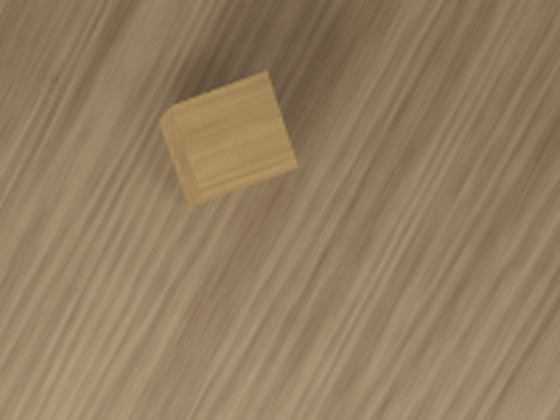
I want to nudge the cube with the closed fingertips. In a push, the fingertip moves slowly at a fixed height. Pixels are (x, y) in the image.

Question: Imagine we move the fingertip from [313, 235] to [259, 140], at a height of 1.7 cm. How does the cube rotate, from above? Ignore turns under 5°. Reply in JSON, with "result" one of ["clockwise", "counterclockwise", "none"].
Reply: {"result": "counterclockwise"}
